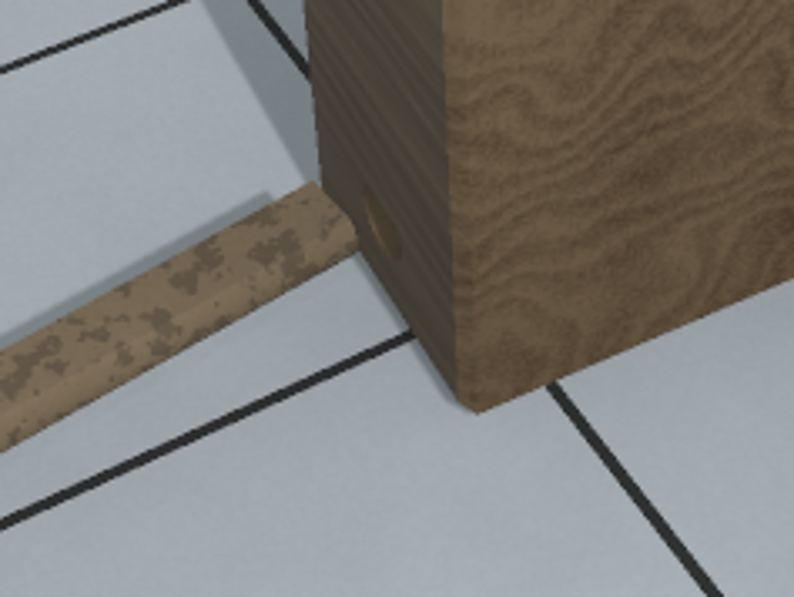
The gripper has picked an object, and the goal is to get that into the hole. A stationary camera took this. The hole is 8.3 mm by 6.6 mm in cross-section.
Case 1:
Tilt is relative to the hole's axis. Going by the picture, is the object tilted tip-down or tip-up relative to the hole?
tip-up
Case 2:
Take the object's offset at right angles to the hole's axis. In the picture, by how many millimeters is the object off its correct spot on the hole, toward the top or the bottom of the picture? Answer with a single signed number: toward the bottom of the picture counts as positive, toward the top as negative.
-2 mm
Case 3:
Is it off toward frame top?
Yes
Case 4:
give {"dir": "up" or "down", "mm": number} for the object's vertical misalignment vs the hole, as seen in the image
{"dir": "up", "mm": 2}
